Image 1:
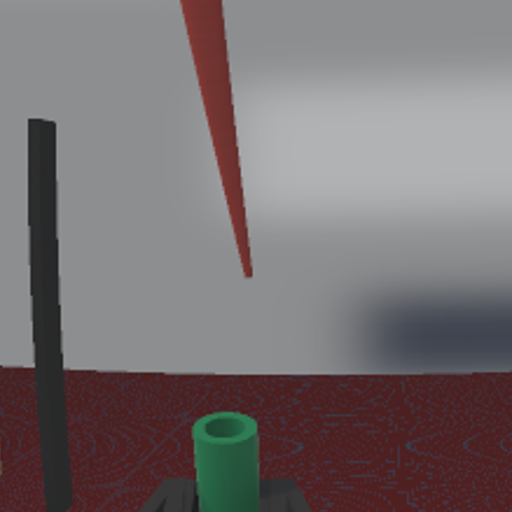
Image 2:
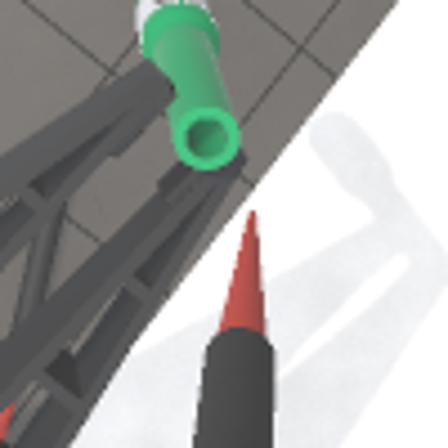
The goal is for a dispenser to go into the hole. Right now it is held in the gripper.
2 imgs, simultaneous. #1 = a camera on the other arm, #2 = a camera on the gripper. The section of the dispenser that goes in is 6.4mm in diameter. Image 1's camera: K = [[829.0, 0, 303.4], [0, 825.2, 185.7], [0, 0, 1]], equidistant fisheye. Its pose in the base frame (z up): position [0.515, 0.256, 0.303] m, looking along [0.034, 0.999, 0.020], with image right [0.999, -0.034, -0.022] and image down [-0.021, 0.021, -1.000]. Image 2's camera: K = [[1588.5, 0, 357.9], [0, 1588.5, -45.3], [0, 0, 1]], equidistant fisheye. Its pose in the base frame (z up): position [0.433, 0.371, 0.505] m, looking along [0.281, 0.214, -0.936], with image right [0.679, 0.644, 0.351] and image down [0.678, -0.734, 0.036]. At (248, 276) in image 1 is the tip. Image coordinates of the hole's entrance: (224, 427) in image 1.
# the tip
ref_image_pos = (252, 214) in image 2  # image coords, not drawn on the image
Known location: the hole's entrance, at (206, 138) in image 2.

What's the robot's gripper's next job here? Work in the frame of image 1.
Swing the dispenser's rear end 8° right and 4° away from the camera, pivoting on its tip. Move the dispenser 4.9 mm left and 0.7 mm towards the camera. Then push it straight in.
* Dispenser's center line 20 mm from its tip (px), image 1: (226, 152)
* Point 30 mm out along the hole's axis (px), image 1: (215, 254)
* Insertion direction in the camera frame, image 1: [0.01, 0.97, 0.23]
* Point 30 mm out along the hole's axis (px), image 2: (226, 208)
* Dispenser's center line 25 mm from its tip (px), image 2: (246, 280)
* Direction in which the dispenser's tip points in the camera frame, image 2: [-0.03, -0.18, 0.98]
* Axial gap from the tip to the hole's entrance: 26.0 mm
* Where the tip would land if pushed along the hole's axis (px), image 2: (233, 153)
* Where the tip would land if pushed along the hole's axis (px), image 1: (254, 424)

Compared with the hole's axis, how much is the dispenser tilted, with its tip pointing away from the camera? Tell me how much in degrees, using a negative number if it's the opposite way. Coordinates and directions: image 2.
4
